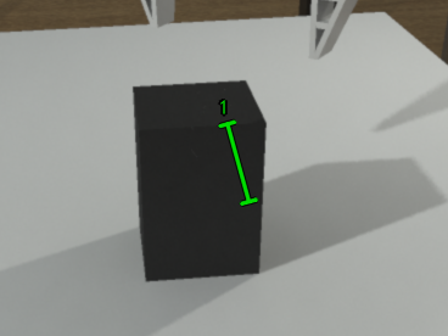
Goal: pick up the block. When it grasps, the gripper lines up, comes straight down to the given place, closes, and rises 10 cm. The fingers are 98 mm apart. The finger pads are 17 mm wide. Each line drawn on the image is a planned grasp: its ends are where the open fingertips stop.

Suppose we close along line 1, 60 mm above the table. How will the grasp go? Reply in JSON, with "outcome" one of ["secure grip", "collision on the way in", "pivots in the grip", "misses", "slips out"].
{"outcome": "secure grip"}
